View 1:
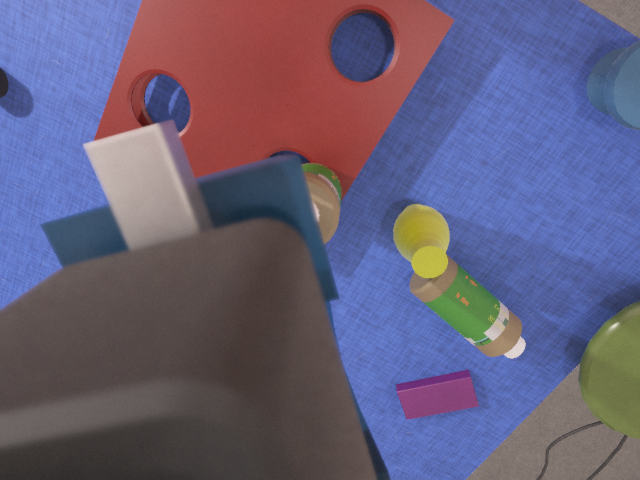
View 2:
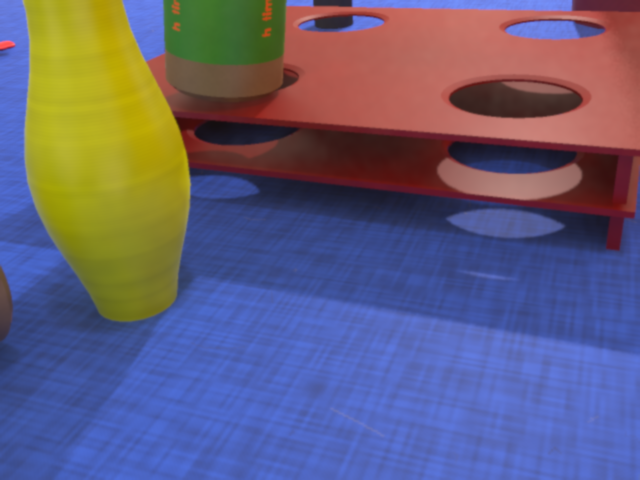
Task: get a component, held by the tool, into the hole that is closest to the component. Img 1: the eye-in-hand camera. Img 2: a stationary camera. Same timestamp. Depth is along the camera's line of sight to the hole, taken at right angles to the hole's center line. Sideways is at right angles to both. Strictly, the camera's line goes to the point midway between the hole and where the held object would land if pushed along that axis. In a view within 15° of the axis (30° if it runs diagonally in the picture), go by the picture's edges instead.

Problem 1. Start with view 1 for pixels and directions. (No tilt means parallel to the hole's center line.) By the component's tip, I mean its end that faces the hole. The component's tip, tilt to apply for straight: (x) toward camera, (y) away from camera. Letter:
x
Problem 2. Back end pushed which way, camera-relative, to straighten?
Away from the camera.
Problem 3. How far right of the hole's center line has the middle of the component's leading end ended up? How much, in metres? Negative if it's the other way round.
0.016
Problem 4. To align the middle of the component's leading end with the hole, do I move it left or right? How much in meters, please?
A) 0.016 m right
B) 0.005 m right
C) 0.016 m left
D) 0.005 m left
C
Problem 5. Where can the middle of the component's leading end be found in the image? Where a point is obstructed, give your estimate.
(313, 191)
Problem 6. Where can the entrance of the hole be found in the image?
(287, 180)
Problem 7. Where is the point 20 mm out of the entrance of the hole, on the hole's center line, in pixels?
(280, 189)
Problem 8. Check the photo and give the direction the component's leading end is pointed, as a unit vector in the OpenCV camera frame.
[0.05, -0.24, 0.97]
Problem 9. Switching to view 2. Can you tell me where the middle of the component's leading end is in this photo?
(224, 84)
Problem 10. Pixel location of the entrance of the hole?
(242, 78)
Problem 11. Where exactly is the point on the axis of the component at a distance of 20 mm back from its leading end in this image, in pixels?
(225, 13)
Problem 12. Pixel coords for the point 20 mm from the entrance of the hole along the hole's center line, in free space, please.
(235, 10)
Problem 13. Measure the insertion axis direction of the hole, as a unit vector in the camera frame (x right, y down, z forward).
[0.06, 0.88, 0.46]
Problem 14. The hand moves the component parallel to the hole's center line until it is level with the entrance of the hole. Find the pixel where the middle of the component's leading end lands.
(225, 93)
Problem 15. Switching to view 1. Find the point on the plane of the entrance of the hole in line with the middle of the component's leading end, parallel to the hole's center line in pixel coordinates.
(313, 190)
